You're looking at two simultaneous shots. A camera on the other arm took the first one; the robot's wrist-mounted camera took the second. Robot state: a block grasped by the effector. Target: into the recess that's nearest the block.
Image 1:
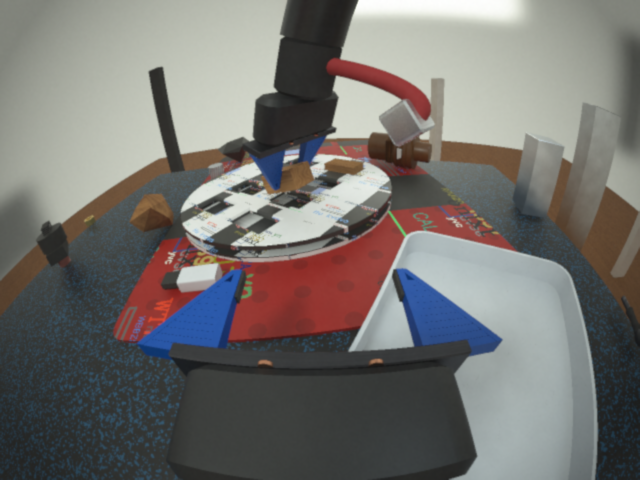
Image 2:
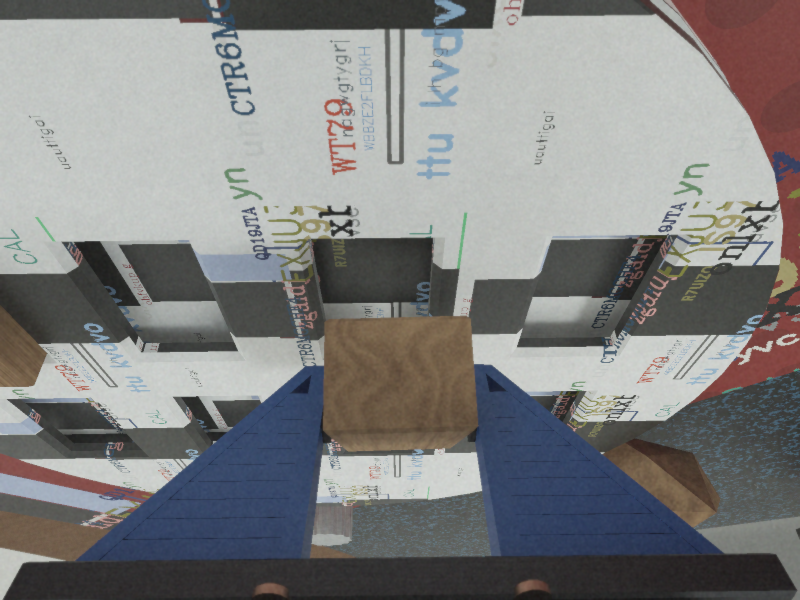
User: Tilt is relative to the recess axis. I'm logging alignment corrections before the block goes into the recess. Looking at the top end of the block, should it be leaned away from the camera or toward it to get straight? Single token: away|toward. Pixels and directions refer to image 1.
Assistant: toward
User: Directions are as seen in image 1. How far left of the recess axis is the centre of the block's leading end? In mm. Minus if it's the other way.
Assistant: -1
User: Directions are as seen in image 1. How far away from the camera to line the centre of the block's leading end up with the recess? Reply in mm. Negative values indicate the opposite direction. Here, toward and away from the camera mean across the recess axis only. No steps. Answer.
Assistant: 9
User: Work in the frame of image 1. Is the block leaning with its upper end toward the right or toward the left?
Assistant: Its upper end is leaning toward the left.
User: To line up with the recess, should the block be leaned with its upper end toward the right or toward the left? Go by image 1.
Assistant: Its upper end should be leaned toward the right.
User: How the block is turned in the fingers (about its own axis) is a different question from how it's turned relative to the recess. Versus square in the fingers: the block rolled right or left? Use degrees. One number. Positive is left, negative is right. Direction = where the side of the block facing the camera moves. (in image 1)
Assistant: 0
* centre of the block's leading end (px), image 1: (290, 187)
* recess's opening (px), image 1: (290, 198)
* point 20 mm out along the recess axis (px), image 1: (288, 180)
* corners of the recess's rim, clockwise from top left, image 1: (267, 198), (284, 189), (315, 197), (298, 207)
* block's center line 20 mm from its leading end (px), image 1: (283, 169)
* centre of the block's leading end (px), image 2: (397, 346)
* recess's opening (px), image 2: (374, 307)
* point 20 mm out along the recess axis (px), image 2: (374, 380)
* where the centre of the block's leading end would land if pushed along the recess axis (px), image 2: (396, 290)
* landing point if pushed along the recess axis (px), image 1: (292, 201)
